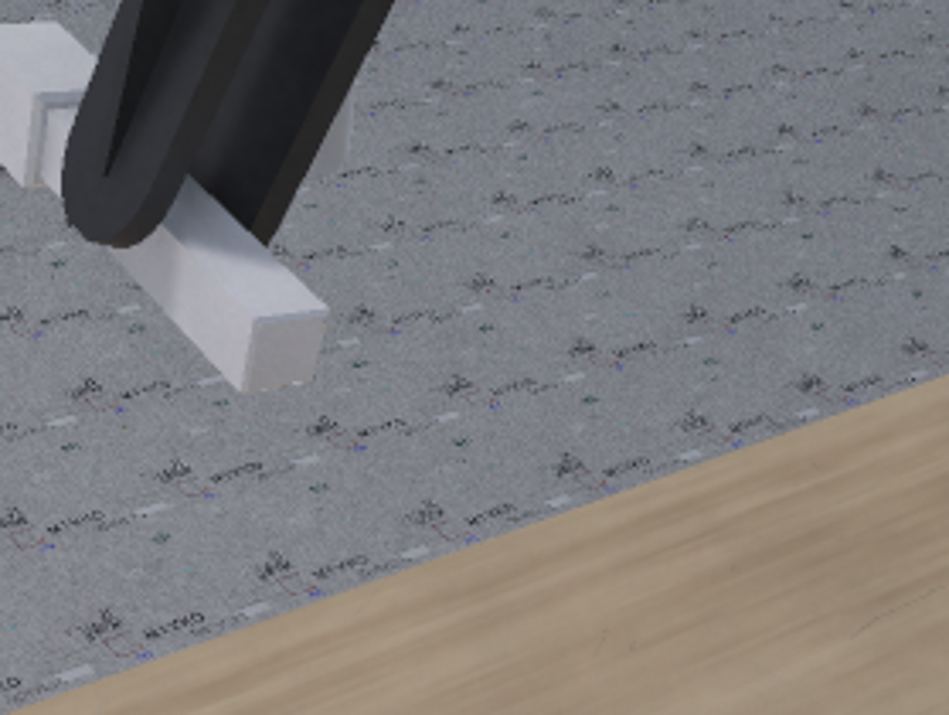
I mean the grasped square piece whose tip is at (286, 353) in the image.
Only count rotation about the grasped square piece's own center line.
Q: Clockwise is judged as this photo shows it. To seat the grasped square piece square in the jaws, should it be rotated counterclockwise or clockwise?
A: Clockwise
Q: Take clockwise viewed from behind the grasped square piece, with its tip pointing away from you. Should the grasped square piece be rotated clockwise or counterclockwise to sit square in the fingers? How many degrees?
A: 19° counterclockwise
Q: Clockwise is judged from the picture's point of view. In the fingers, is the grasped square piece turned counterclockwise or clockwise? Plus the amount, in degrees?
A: 19° counterclockwise
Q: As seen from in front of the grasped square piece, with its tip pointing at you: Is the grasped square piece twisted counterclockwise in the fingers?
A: Yes
